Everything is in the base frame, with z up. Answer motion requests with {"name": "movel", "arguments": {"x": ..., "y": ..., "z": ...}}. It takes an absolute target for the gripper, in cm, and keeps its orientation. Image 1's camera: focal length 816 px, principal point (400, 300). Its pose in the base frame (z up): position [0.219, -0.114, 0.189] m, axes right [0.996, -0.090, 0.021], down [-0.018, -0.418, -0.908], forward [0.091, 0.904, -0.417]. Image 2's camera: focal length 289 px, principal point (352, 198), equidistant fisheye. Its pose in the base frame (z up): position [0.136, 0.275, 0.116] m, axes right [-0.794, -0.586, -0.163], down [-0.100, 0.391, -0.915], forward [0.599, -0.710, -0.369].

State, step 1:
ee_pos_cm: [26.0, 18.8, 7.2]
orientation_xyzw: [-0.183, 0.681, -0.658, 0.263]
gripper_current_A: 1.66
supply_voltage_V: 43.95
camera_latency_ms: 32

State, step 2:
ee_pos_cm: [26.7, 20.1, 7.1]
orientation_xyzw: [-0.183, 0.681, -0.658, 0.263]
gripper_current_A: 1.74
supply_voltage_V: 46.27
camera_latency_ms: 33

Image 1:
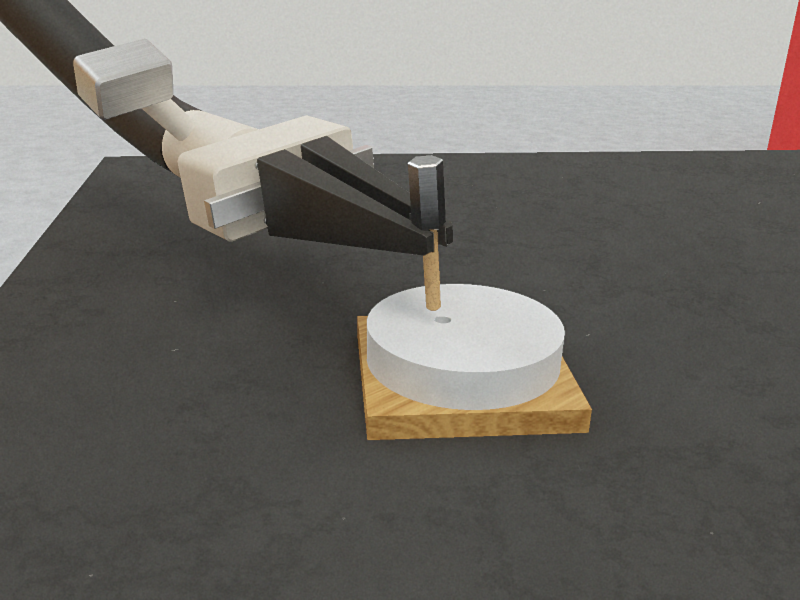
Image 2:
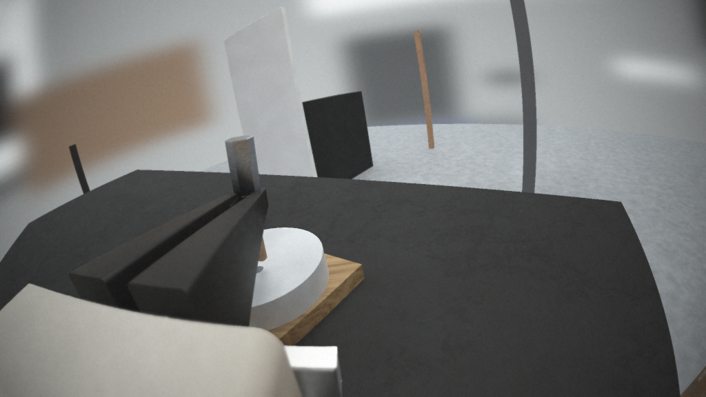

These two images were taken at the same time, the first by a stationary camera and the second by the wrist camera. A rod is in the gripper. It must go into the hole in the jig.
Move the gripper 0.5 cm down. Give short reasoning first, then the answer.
Now at [26.7, 20.1, 7.1]
Move by [0.0, 0.0, -0.5]
x: 26.7 + 0.0 = 26.7
y: 20.1 + 0.0 = 20.1
z: 7.1 - 0.5 = 6.6
Answer: {"name": "movel", "arguments": {"x": 26.7, "y": 20.1, "z": 6.6}}
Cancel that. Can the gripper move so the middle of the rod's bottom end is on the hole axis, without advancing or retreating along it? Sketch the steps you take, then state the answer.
Now at [26.7, 20.1, 7.1]
Move by [0.5, 0.3, 0.0]
x: 26.7 + 0.5 = 27.2
y: 20.1 + 0.3 = 20.4
z: 7.1 + 0.0 = 7.1
Answer: {"name": "movel", "arguments": {"x": 27.2, "y": 20.4, "z": 7.1}}
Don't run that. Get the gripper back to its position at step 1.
{"name": "movel", "arguments": {"x": 26.0, "y": 18.8, "z": 7.2}}
